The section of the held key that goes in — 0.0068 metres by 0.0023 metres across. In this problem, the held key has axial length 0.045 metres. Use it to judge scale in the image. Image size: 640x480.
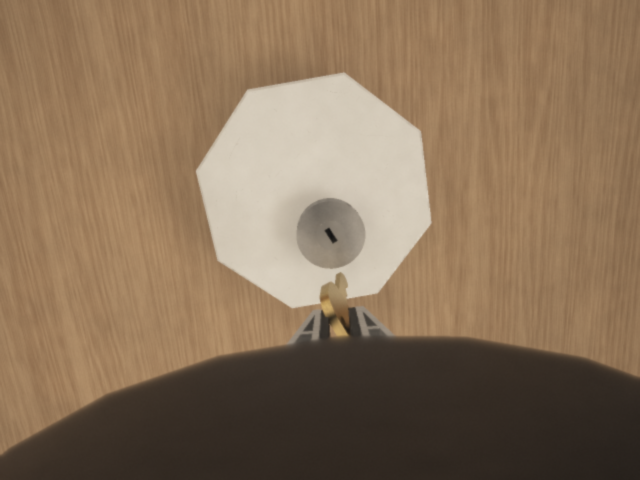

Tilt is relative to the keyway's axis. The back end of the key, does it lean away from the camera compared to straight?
Yes
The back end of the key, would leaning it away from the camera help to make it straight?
No
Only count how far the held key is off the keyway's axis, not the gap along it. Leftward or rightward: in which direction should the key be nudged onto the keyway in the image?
Leftward
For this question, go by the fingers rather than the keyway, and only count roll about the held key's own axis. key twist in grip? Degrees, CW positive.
-25°
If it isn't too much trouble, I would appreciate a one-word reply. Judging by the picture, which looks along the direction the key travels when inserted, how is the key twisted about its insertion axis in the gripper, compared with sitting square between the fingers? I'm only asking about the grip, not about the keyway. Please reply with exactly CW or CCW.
CCW
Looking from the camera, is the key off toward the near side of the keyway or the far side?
Far side
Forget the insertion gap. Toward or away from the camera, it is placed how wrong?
Too far away from the camera
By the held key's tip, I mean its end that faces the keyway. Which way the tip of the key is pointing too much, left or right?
It points too much to the right.
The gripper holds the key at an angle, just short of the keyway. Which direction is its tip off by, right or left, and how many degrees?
Right, 6 degrees
